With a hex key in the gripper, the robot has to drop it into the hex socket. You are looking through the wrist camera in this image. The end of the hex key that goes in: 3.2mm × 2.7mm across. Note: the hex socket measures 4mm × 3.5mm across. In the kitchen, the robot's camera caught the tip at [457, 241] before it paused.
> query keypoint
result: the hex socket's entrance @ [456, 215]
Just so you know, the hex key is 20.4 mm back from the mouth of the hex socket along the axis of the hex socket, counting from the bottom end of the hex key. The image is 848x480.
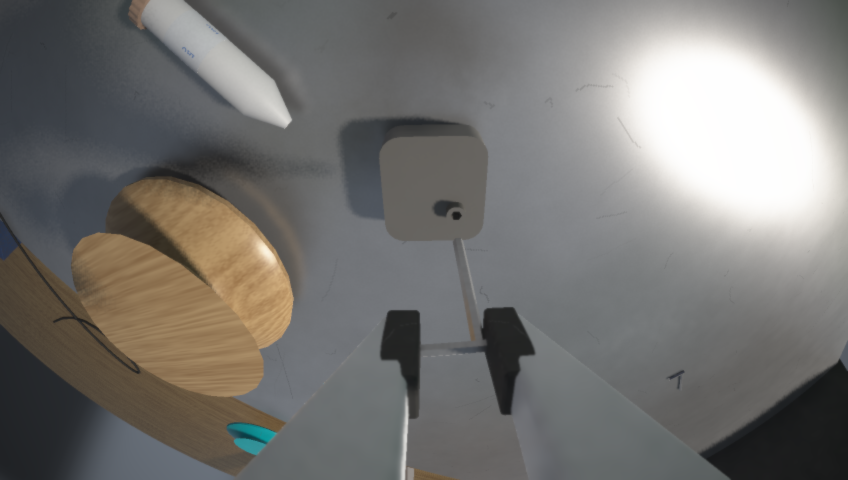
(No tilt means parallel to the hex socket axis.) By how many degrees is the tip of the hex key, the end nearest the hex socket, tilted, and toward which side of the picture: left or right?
3° to the left
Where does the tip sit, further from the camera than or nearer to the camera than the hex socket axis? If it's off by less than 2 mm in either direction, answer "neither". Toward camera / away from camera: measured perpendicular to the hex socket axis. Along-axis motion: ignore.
Nearer
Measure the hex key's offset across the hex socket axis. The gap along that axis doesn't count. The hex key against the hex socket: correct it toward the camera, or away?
away
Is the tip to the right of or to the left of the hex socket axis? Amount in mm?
0.7 mm left
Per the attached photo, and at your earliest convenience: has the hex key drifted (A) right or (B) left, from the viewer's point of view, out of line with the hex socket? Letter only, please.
B
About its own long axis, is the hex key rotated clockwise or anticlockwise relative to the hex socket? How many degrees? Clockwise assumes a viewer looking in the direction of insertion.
Unclear from this view: somewhere between 5° clockwise and 26° anticlockwise. A closer look or another angle would help.
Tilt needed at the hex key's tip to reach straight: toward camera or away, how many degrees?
Away, 4°
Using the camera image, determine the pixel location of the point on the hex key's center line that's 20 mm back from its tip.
[467, 290]
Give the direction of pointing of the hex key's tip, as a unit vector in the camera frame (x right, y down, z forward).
[-0.06, -0.63, 0.78]
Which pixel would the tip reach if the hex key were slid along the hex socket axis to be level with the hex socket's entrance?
[452, 206]
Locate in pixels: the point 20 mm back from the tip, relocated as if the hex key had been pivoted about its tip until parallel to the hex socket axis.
[463, 287]
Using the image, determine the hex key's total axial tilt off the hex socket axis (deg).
5
